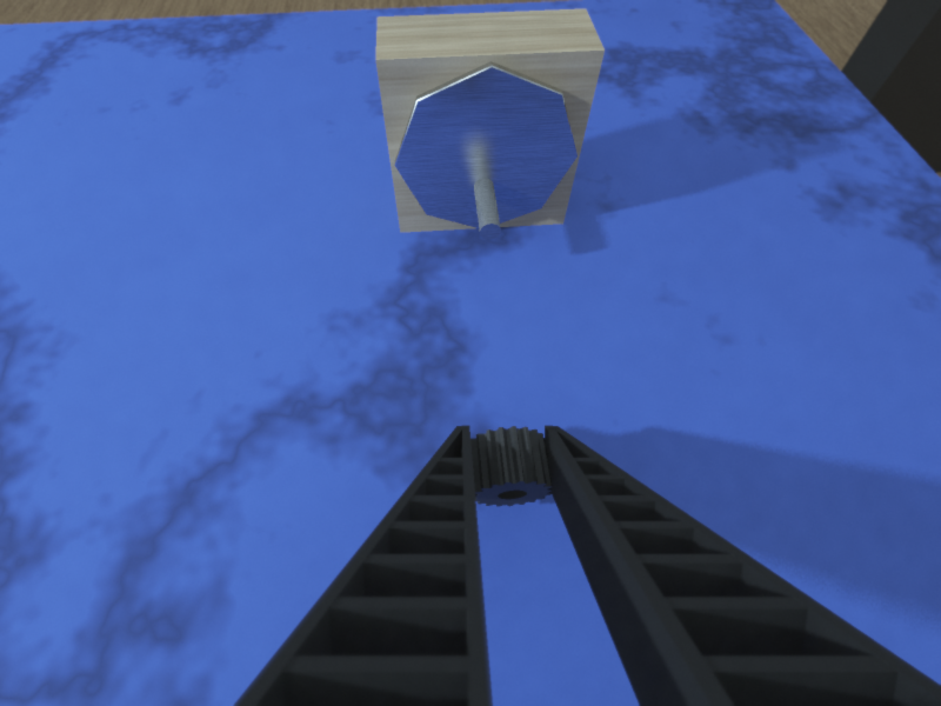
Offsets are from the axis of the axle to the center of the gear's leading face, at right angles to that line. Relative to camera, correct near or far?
Near

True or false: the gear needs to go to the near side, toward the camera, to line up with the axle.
True

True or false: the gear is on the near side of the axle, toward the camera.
False

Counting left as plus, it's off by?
5.0 mm
